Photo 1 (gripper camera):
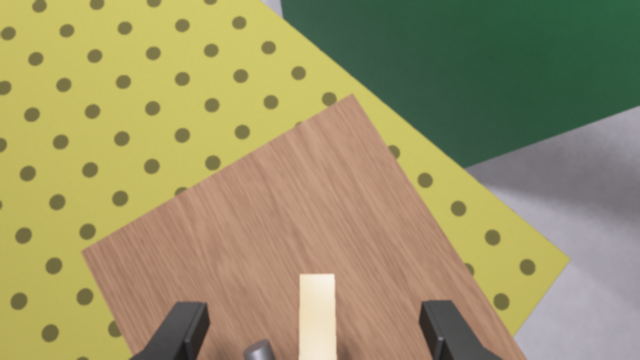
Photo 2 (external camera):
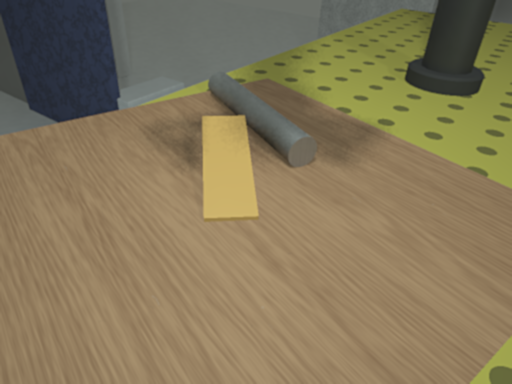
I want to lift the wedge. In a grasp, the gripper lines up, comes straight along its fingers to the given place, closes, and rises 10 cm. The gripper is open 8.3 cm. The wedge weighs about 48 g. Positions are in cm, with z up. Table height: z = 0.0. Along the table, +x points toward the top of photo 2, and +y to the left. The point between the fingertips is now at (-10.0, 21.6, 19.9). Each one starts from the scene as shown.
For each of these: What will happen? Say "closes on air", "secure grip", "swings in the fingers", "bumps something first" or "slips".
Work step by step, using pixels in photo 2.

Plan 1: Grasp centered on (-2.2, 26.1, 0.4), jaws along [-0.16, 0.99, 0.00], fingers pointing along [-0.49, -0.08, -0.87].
Open fingertips: (124, 167) and (235, 162)
Their height above the table: 0.4 cm
Way in: a finger hits the wedge at (247, 131).
Answer: bumps something first

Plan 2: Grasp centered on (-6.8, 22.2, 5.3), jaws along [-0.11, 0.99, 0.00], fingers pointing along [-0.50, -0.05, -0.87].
Open fingertips: (157, 137) and (297, 135)
Their height above the table: 5.3 cm
Way in: clear.
Between the pads: nothing. They close 6.1 cm to the side of it.
Answer: closes on air
